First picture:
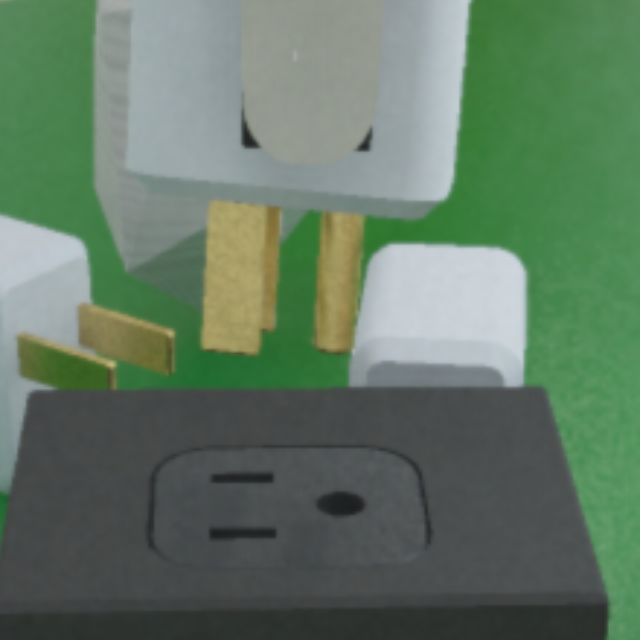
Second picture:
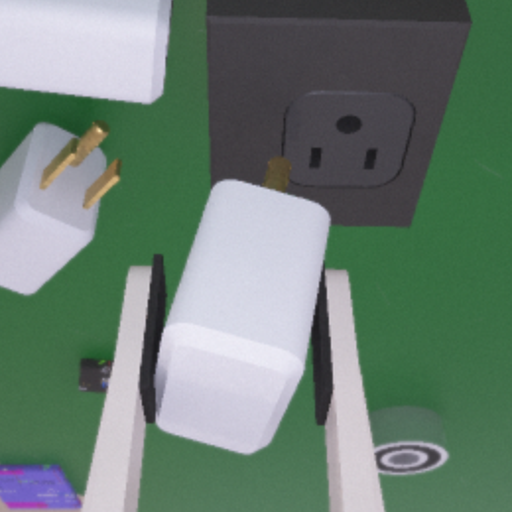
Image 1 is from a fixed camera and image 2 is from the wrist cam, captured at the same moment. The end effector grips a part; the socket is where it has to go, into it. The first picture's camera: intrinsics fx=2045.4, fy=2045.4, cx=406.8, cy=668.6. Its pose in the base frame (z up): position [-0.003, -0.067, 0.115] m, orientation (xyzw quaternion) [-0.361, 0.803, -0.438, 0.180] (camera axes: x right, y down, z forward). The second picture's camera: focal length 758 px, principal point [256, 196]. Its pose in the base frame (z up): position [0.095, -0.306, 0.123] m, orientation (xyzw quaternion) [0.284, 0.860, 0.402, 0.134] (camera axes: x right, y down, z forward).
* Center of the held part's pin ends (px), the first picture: [282, 345]
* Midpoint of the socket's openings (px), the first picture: [288, 504]
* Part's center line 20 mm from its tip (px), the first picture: [294, 168]
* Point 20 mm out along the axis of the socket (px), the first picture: [287, 339]
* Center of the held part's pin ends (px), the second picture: [274, 182]
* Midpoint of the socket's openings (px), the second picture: [345, 143]
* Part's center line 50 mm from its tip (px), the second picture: [222, 384]
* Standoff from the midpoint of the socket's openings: 12.0 mm
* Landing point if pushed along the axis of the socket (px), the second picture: [274, 142]
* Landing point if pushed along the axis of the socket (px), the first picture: [283, 438]
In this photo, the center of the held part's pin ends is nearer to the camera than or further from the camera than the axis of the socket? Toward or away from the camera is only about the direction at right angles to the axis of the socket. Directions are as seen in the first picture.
Further
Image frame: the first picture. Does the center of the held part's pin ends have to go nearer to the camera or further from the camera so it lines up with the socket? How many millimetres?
Nearer, 16.2 mm
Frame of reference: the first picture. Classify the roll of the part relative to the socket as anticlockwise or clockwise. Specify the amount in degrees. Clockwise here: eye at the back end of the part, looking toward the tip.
Clockwise, 9.0°
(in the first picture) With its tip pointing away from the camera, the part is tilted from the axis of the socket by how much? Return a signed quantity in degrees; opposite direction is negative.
-11.4
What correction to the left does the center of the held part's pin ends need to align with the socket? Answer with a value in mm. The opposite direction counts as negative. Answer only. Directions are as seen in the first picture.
-0.5
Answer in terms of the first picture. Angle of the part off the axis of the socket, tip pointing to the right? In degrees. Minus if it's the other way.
-4.0
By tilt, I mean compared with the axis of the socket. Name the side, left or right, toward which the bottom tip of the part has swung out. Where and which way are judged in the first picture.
left
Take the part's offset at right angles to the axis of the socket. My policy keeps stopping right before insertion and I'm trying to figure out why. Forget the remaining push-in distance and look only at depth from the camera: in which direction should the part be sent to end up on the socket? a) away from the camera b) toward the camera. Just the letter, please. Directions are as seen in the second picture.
a
